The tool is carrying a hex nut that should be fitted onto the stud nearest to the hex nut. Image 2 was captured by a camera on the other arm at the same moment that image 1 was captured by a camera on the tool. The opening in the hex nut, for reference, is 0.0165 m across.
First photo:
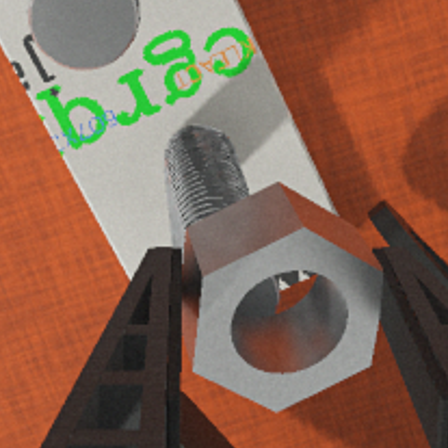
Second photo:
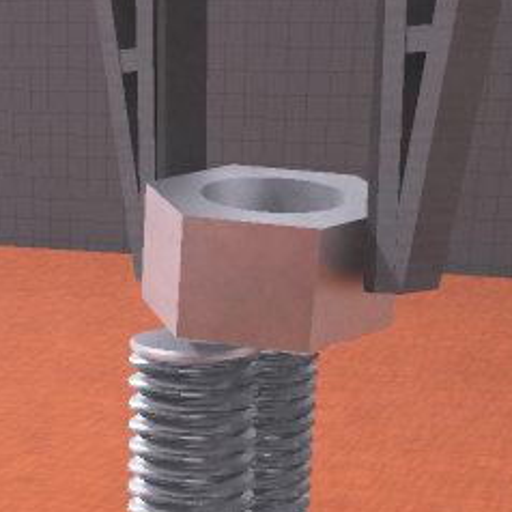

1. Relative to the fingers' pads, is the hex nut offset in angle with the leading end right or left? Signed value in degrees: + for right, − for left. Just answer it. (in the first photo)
-10

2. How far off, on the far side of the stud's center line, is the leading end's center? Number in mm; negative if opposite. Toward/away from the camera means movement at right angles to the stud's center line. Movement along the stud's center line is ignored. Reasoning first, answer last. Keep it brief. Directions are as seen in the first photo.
The first photo: leading end at x=265, y=269, stud at x=230, y=301
The second photo: leading end at x=263, y=313, stud at x=195, y=339
Let g be the gap along the axis, d the offset away from the first photo's camera, and s the offset to the right in the first photo
s ≈ 6.4 mm
In the first photo it looks -3.4 mm out along the axis: 0.5 g + 0.86 d - 0.04 s = -3.4
In the second photo it looks 3.0 mm out along the axis: 0.98 g - 0.18 d - 0.08 s = 3.0
Solving: g = 2.6 mm, d = -5.2 mm
Answer: -5.2

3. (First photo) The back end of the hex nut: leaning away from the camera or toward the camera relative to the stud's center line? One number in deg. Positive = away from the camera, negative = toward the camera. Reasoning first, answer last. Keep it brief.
If it were straight, the hex nut would be seen about 29° from end-on
It's seen about 35° from end-on
Its back end leans 35 - 29 = 6° away from the camera, so its leading end points toward the camera
Answer: +6

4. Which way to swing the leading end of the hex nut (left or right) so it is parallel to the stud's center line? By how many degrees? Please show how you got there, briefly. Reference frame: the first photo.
Leading end at x=265, y=269
10 mm back along its center line: x=283, y=308
If it were straight, that would be at x=276, y=303
The difference has a component of 5.8 px right
At about 7.17 px/mm, that's 5.8 / 7.17 = 0.8 mm
Its back end leans asin(0.8 / 10) = 5° that way, so its leading end points left
Answer: Right, 5°

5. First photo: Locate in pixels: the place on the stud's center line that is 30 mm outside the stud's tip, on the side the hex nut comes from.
x=256, y=423

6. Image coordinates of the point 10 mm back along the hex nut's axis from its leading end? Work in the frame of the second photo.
x=271, y=227

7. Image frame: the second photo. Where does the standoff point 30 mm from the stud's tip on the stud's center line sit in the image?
x=202, y=58

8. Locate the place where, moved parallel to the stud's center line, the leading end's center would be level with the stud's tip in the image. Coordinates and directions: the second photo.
x=262, y=336

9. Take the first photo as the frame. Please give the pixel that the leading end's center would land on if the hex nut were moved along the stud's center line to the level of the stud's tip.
x=263, y=261

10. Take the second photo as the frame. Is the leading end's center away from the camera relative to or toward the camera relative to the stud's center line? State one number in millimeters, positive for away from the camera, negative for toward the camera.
+2.3
